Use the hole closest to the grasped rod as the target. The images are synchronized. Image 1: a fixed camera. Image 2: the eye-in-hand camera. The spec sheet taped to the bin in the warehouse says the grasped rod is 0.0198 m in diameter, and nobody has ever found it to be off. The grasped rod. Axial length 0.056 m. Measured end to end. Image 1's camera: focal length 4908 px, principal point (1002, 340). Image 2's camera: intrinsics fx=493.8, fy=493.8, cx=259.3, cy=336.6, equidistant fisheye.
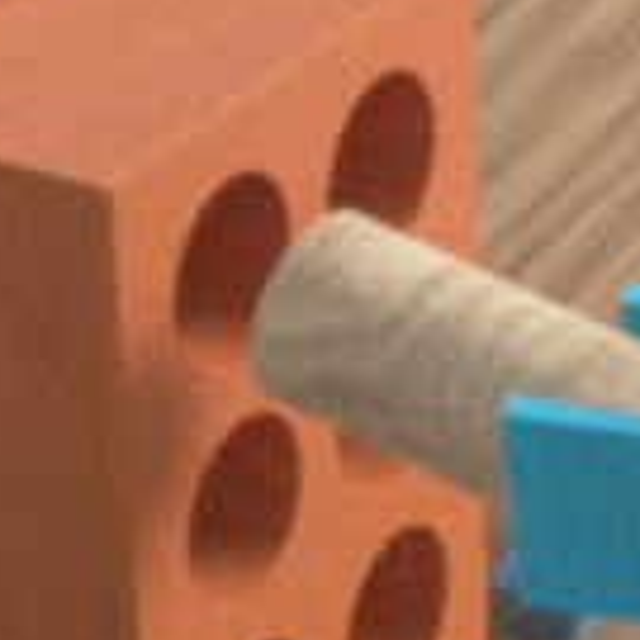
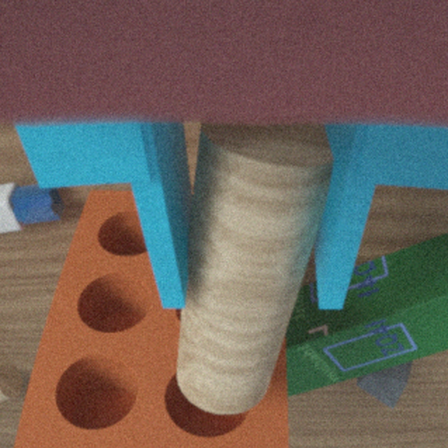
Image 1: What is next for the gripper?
Swing the grasped rod's rear end 8° up in the image, pivoting on its leading end. Shift the grasped rod 1.2 mm up in the image and 3.2 mm away from the camera. Then push it straight in.
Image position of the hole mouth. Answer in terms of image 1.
(233, 271)
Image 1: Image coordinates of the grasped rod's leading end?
(315, 306)
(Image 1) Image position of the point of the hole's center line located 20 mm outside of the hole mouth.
(405, 318)
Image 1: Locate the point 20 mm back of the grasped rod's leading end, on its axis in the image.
(480, 383)
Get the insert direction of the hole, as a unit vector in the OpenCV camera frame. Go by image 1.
[-0.90, -0.23, 0.38]
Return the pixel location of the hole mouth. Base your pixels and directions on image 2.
(208, 397)
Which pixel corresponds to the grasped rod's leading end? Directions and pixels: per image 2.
(223, 375)
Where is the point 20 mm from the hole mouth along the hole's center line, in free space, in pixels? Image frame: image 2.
(207, 350)
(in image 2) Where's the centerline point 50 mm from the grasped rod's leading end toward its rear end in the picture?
(265, 167)
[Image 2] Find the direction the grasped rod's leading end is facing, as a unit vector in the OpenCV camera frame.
[-0.17, 0.65, 0.74]
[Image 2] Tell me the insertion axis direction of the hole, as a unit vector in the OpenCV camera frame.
[-0.08, 0.57, 0.82]
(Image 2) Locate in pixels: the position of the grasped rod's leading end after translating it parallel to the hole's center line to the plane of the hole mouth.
(222, 400)
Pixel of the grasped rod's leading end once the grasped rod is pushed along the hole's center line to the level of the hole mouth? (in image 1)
(213, 278)
